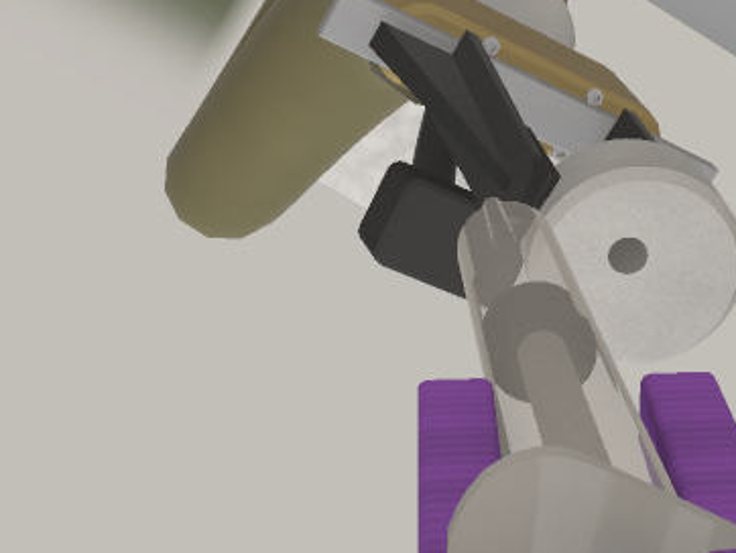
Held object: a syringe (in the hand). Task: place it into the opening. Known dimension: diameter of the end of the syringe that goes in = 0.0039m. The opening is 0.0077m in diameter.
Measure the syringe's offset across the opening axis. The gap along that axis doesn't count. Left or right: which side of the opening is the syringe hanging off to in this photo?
left
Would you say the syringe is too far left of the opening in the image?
Yes
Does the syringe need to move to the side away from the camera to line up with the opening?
Yes
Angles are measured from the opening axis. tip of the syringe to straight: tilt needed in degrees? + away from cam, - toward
-2°
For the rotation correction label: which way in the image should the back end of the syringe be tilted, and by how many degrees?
Left, 4°
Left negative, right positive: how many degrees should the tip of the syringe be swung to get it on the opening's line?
4°
